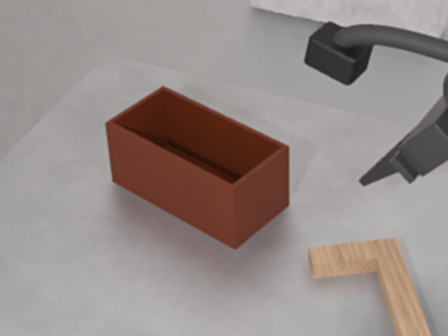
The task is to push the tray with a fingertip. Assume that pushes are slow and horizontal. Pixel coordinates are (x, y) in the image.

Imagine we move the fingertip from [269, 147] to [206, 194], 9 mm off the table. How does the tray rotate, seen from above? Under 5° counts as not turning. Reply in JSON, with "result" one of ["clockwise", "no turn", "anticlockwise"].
{"result": "clockwise"}
